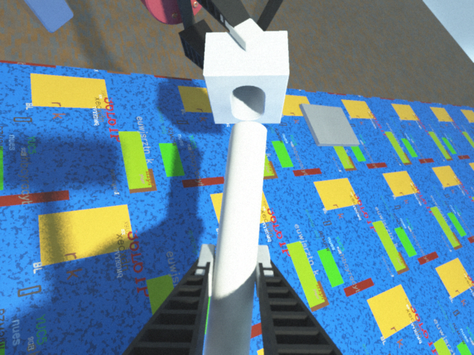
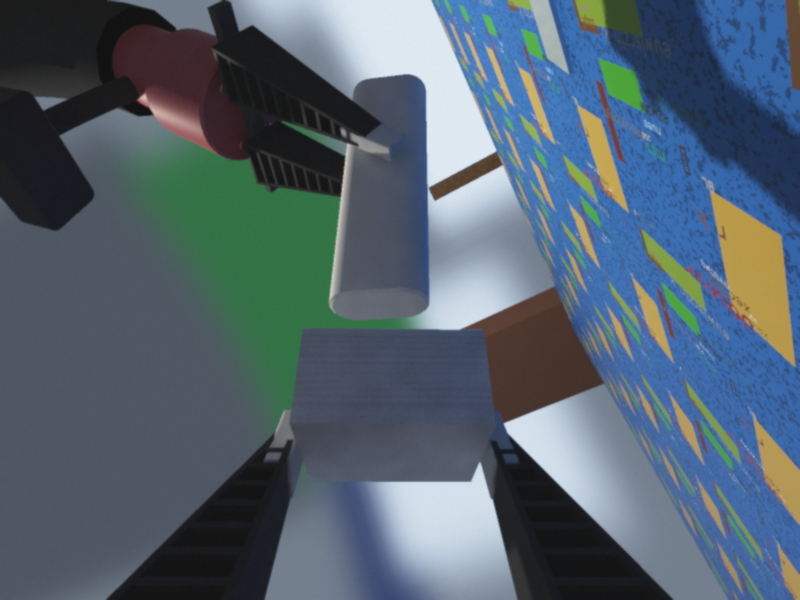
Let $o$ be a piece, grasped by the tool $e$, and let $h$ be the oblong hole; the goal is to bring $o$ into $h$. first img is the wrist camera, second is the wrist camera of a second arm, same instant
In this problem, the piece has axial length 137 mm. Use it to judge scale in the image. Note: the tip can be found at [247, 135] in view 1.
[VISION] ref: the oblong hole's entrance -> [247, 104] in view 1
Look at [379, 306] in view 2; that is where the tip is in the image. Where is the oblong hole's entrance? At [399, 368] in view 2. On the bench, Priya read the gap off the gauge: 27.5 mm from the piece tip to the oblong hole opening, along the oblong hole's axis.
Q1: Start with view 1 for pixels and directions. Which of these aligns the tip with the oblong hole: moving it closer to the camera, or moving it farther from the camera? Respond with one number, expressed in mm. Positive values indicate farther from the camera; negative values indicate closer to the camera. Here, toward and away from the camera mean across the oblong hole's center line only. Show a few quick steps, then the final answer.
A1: View 1: tip at [247, 135], oblong hole at [247, 104]
View 2: tip at [379, 306], oblong hole at [399, 368]
Let g be the gap along the axis, d the offset away from view 1's camera, and s the offset to the right in view 1
s ≈ -0.4 mm
In view 1 it looks 18.7 mm out along the axis: 0.84 g + 0.55 d = 18.7
In view 2 it looks -7.8 mm across the axis (right is positive): 1.0 d - 0.01 s = -7.8
Solving: g = 27.4 mm, d = -7.8 mm
Answer: +7.8
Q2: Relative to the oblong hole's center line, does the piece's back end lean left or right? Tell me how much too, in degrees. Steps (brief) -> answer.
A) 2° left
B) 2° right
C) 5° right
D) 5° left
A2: Tip at [247, 135]
50 mm back along its center line: [239, 213]
If it were straight, that would be at [246, 213]
The difference has a component of 7.2 px left
At about 1.74 px/mm, that's 7.2 / 1.74 = 4.1 mm
Its back end leans asin(4.1 / 50) = 5° that way, so its tip points right
Answer: D
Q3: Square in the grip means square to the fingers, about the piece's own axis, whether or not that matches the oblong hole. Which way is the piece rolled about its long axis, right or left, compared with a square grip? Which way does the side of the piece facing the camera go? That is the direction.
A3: right
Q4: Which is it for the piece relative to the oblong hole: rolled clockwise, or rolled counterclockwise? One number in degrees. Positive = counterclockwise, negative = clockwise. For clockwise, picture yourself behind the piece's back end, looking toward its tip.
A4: -10
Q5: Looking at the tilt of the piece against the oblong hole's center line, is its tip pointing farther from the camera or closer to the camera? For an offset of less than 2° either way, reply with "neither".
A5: neither
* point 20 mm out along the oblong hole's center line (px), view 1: [247, 130]
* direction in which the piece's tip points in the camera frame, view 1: [0.10, -0.95, 0.31]
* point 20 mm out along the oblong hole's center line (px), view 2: [398, 322]
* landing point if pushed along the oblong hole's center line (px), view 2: [377, 368]
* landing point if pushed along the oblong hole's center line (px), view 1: [247, 97]
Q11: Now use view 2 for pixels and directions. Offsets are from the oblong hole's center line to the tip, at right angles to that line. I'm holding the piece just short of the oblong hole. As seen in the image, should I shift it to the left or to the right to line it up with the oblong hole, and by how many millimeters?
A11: To the right, 7.8 mm
